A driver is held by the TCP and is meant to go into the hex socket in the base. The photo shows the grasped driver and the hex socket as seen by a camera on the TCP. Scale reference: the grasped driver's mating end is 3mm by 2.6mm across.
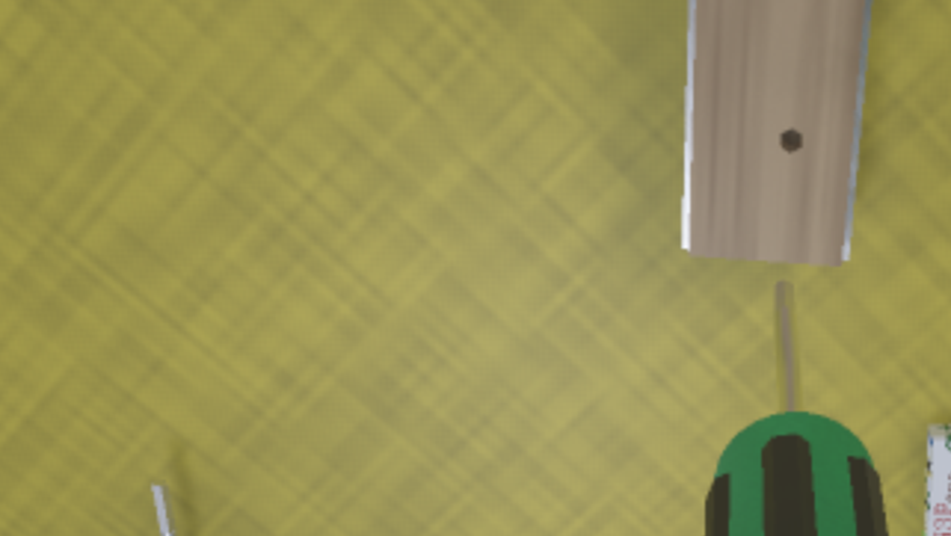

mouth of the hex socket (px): (791, 140)
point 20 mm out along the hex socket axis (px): (789, 182)
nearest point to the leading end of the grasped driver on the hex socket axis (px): (788, 215)
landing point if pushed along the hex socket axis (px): (786, 208)
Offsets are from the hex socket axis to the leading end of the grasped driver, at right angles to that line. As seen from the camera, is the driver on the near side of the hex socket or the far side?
far
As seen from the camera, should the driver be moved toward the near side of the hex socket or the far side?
near
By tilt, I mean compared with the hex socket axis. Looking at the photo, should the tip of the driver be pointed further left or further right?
It should be pointed further right.
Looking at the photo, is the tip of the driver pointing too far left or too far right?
It's pointing too far left.
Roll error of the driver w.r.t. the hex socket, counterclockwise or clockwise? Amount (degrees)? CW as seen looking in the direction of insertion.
Can't tell exactly from this view: somewhere between 14° clockwise and 20° counterclockwise. I'd look again from closer, or from another side.
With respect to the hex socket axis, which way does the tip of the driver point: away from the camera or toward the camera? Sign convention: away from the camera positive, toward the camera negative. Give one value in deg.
0
